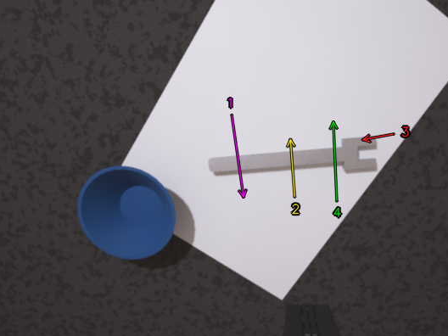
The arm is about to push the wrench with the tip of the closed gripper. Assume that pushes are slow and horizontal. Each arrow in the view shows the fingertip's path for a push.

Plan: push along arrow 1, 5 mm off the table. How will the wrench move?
It slides, and turns counterclockwise by about 30° (seen from above).
